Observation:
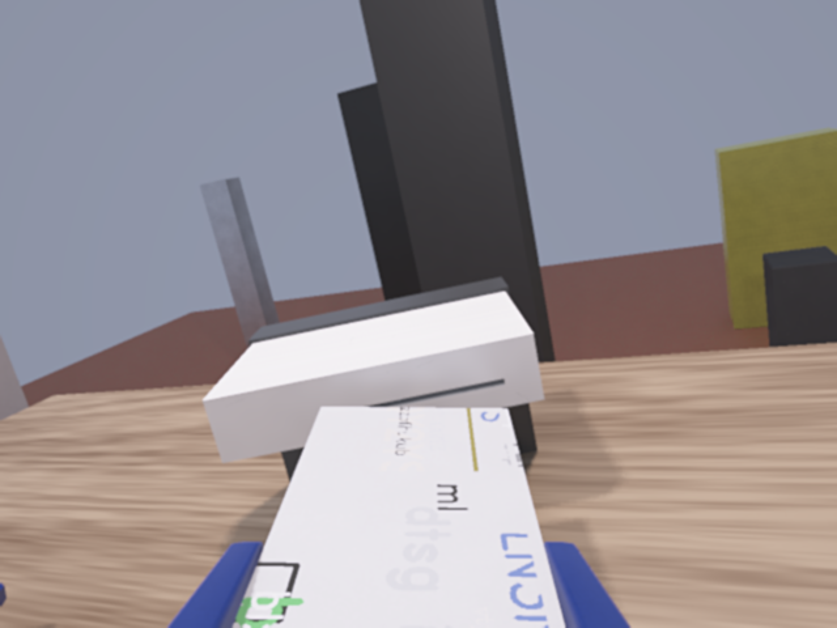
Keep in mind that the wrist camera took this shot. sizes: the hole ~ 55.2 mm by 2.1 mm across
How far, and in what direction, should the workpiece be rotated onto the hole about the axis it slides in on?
12 degrees counterclockwise

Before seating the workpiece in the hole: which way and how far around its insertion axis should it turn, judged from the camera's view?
counterclockwise 12°

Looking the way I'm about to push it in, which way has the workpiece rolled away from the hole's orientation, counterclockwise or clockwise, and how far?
Clockwise, 12°.

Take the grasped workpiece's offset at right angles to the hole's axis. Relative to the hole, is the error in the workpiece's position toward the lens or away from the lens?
Toward the lens

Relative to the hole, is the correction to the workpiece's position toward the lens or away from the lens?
Away from the lens

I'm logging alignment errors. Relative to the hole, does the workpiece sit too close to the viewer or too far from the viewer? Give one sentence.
It sits too close to the viewer.

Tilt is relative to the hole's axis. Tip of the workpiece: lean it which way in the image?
Left

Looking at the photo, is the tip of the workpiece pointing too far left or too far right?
It's pointing too far right.

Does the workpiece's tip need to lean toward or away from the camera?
It needs to lean away from the camera.

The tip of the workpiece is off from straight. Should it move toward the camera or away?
away

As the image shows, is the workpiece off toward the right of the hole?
No

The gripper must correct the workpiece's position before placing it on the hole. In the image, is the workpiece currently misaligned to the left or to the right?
To the left

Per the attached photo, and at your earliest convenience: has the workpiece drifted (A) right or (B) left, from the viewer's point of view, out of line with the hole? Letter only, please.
B
